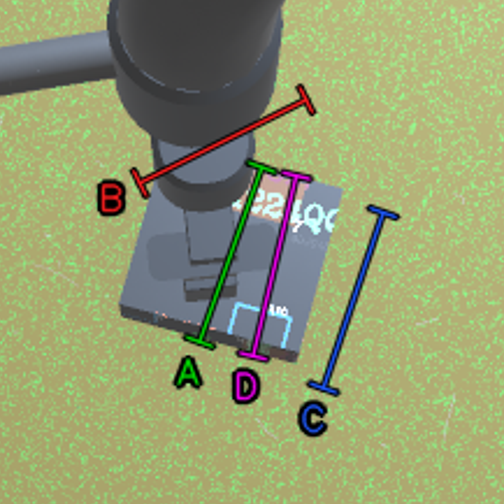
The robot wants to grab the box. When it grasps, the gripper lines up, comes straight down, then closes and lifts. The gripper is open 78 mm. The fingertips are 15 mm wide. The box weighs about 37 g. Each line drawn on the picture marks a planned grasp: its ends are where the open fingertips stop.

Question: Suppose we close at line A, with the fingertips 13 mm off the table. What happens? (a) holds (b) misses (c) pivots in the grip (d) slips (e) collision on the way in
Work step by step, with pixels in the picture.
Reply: Open fingertips: (199, 341) and (261, 167)
Way in: clear.
The fingers overlap it by 15 mm from their tips.
Width at the pads: 70 mm
Once gripped, the pads press on it head-on.
Weight: about 37 g
Center of mass: (231, 253), 0 mm horizontally from the middle of where it's gripped
The pads can hold that.
Answer: a
